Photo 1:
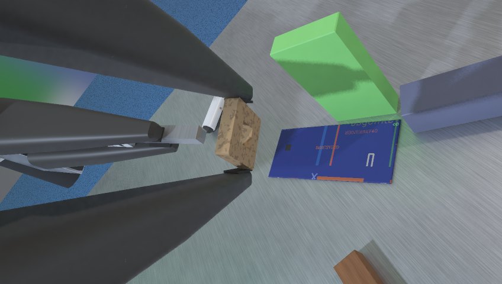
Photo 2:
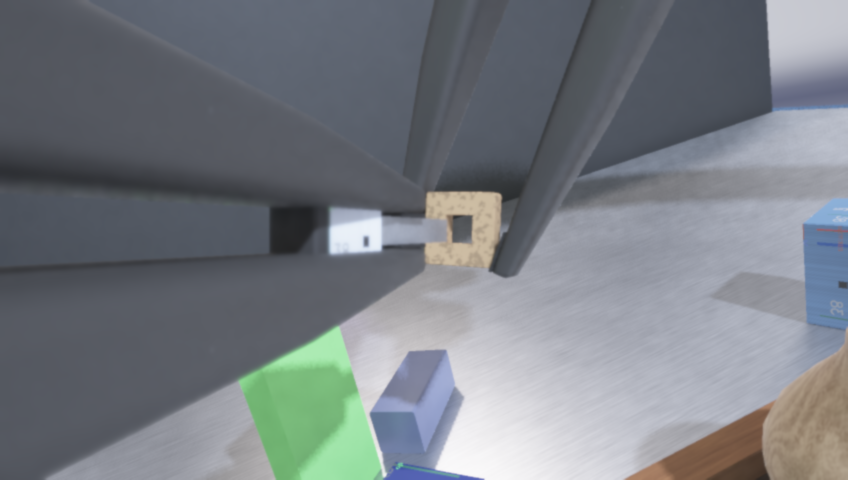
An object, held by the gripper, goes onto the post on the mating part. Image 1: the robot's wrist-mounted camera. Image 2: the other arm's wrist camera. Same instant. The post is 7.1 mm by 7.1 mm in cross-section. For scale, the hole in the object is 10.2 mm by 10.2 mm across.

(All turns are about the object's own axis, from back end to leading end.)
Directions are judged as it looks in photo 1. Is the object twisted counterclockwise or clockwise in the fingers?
clockwise
